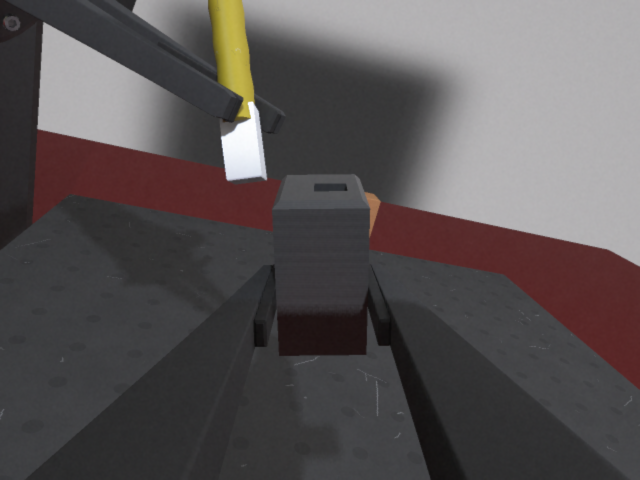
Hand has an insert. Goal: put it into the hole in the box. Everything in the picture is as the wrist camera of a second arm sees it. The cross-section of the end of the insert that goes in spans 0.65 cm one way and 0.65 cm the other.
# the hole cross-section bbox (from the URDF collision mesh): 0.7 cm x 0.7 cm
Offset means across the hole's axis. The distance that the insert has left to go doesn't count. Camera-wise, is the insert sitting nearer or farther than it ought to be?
nearer
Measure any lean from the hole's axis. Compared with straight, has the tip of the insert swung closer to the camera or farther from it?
closer
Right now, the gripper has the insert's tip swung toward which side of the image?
Right
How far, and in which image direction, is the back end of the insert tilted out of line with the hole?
5° to the left
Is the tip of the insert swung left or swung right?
It's swung right.
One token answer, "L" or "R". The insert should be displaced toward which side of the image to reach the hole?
R
